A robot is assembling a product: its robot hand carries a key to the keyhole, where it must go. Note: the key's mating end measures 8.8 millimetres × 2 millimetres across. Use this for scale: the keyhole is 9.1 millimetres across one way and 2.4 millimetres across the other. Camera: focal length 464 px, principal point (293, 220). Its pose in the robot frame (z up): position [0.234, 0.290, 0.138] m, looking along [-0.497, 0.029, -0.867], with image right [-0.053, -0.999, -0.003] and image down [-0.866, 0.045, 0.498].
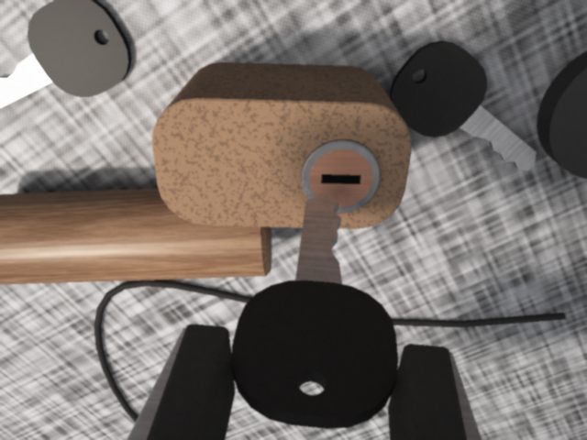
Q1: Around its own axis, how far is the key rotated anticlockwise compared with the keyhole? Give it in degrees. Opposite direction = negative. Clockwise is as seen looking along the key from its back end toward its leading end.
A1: 0
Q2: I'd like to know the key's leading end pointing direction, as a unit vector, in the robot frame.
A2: [0.13, -0.10, -0.99]
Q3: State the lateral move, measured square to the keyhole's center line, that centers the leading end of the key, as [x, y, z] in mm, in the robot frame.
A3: [2.6, -3.8, 0.0]
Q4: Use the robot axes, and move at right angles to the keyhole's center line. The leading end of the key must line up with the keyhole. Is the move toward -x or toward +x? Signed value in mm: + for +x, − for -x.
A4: 2.6
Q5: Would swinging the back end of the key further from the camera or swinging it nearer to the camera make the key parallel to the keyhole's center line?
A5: Nearer
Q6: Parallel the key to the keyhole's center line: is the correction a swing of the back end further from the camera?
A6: No
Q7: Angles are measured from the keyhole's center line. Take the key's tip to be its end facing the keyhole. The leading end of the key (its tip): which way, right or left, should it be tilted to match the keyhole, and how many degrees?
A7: Left, 7°
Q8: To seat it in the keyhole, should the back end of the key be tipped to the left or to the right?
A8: right
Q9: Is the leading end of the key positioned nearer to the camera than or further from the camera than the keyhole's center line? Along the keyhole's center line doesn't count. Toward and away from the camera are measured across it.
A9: Further
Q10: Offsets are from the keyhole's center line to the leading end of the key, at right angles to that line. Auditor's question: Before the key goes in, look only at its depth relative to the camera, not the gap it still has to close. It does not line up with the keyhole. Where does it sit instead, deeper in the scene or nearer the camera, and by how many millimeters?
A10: Deeper in the scene, 2.0 mm
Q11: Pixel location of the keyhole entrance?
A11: (341, 179)
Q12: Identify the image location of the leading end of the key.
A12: (326, 198)
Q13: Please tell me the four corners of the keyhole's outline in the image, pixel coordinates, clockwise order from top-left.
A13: (321, 174), (361, 175), (360, 184), (321, 183)
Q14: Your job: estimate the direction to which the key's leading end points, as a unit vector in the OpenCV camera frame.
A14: [0.10, -0.61, 0.79]
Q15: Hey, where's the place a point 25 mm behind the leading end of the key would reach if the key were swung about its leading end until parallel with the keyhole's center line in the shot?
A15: (334, 261)
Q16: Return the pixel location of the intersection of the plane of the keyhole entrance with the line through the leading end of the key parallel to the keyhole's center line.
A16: (324, 189)
